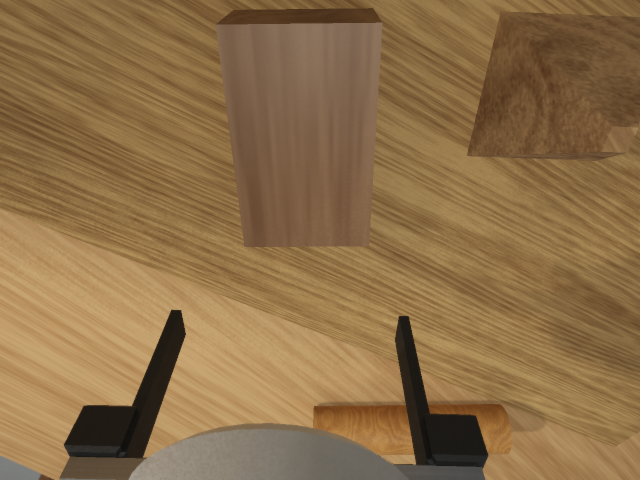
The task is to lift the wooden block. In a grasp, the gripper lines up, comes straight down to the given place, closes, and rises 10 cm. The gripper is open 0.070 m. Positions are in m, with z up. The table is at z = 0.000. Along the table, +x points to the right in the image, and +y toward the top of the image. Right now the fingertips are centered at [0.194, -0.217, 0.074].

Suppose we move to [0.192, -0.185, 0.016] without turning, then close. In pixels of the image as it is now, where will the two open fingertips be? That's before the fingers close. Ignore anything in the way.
[203, 158] and [380, 163]

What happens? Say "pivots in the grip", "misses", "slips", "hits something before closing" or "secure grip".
secure grip
